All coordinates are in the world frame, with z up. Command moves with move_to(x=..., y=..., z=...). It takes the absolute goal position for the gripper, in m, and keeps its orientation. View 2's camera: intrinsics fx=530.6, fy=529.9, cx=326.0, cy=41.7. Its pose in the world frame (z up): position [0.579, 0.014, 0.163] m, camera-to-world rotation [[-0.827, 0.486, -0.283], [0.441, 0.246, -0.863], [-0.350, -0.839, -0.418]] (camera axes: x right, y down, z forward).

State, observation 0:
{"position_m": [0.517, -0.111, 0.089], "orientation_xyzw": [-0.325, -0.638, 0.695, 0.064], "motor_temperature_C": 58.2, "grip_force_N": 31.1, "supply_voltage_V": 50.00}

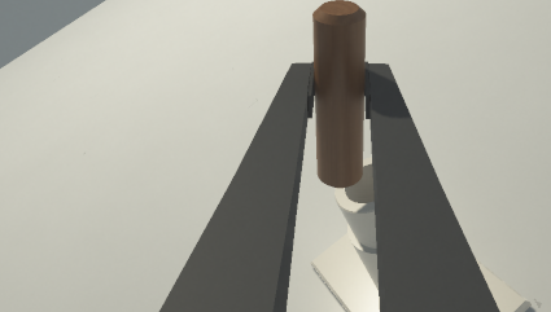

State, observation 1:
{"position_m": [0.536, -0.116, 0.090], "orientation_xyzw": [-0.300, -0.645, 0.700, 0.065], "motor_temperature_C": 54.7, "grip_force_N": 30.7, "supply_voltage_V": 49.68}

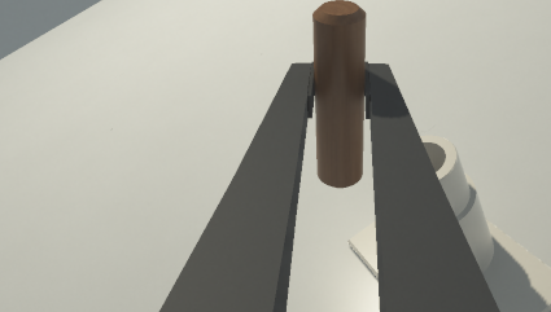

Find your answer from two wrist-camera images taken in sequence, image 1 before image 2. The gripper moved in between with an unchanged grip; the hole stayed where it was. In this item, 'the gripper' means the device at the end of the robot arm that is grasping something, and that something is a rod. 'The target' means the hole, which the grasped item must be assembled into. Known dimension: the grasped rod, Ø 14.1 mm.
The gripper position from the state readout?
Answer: [0.536, -0.116, 0.090]
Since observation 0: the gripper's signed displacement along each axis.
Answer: [0.019, -0.005, 0.001]
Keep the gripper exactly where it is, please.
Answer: move_to(x=0.536, y=-0.116, z=0.090)
